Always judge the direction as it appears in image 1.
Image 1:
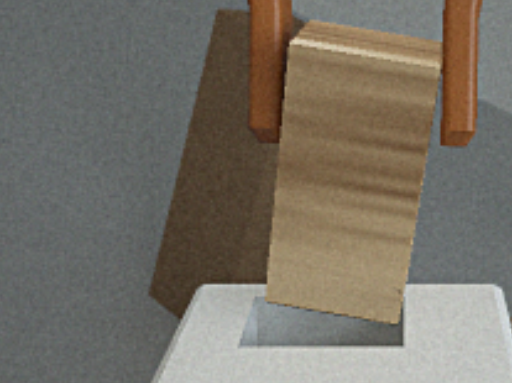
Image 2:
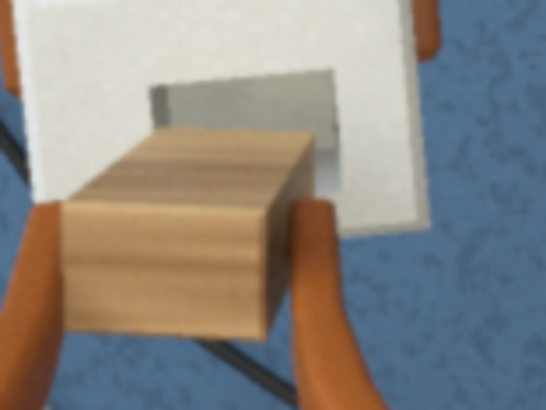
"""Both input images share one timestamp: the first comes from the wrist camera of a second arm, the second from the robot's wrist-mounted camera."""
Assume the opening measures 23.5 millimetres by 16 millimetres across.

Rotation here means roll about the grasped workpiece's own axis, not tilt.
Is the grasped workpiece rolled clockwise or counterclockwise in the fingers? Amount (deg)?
Clockwise, 0.4 deg
